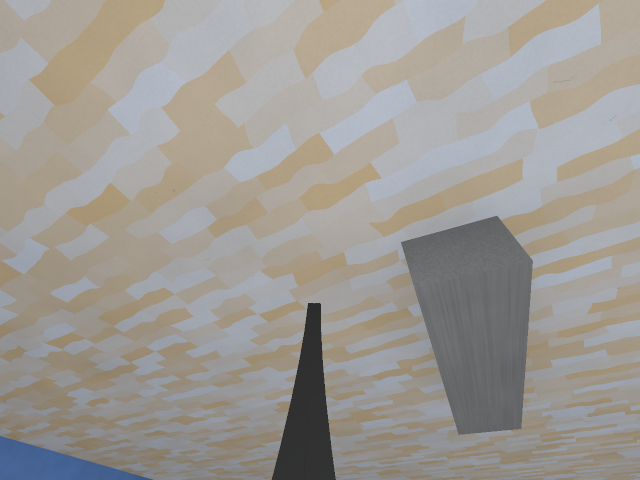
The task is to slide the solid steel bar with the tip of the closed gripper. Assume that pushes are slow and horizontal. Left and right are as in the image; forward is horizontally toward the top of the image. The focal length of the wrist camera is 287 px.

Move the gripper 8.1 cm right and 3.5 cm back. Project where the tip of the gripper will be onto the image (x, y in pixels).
(464, 355)

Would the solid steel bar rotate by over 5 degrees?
Yes.
